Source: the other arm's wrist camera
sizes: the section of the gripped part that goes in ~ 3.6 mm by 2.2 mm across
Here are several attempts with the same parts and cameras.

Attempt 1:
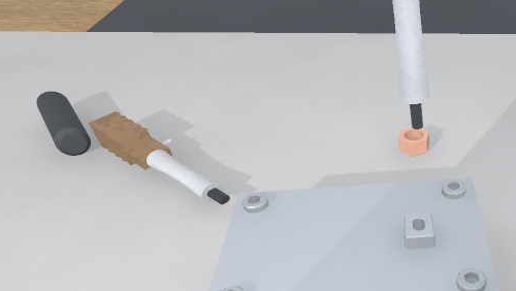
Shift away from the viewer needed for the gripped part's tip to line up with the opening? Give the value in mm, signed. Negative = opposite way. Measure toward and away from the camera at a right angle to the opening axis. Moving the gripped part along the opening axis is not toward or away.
-0.9
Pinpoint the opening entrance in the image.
[418, 223]
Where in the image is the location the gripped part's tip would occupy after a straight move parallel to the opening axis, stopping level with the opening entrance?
[421, 221]

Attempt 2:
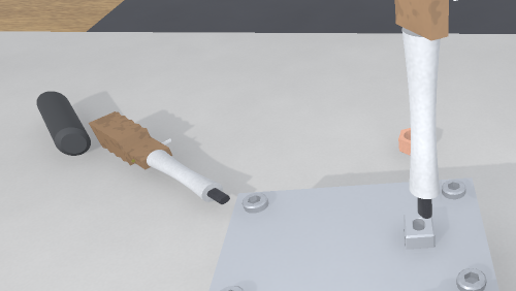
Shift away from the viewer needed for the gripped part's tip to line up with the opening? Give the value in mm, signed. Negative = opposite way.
+5.5
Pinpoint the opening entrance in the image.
[418, 223]
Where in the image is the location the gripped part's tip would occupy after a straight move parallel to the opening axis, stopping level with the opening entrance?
[425, 240]

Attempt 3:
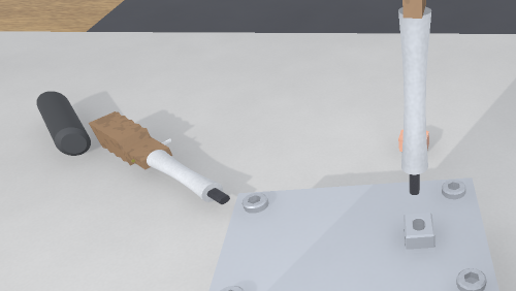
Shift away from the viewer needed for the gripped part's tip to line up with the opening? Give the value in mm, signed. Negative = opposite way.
-2.7
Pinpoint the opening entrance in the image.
[418, 223]
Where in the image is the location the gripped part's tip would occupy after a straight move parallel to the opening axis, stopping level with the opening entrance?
[415, 216]

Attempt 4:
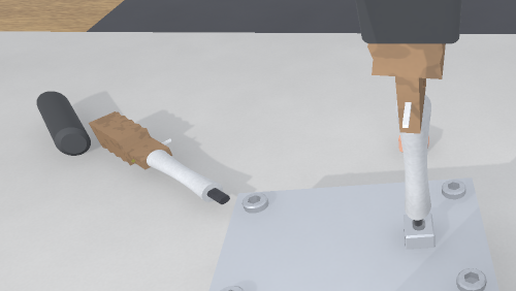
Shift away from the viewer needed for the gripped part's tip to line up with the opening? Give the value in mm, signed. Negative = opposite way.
-0.1
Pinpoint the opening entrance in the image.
[418, 223]
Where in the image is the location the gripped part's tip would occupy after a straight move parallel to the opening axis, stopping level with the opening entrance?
[418, 223]

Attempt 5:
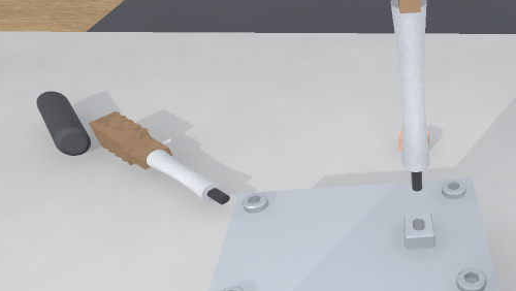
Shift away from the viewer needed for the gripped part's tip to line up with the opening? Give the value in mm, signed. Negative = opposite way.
0.0
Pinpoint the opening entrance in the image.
[418, 223]
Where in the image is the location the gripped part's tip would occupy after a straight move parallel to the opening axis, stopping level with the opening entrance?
[418, 223]
